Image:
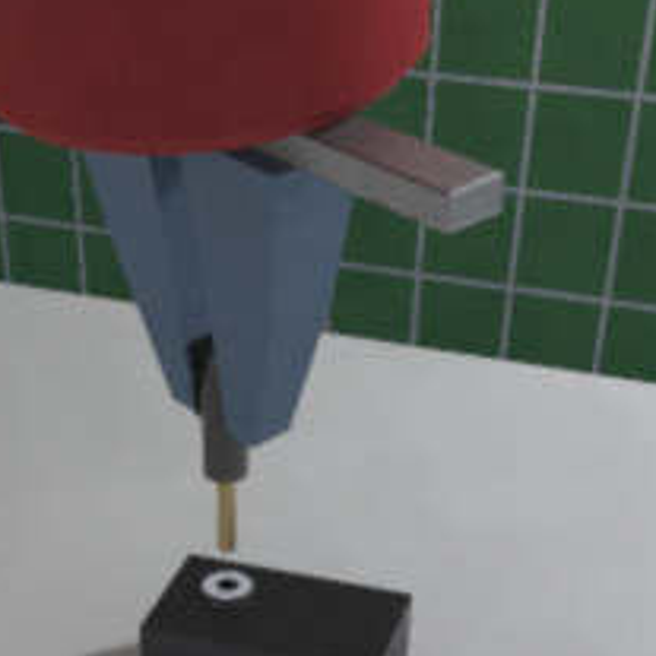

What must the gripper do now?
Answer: It's lined up and straight, so slide it straight in.
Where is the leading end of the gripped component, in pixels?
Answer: (227, 549)
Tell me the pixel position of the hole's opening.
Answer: (227, 585)
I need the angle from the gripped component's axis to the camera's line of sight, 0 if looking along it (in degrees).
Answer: 58°
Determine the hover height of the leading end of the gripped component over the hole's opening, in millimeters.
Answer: 8.6 mm
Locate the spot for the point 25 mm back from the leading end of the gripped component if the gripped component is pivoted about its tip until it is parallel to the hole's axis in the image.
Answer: (225, 439)
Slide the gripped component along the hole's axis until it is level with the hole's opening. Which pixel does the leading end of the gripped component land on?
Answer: (227, 584)
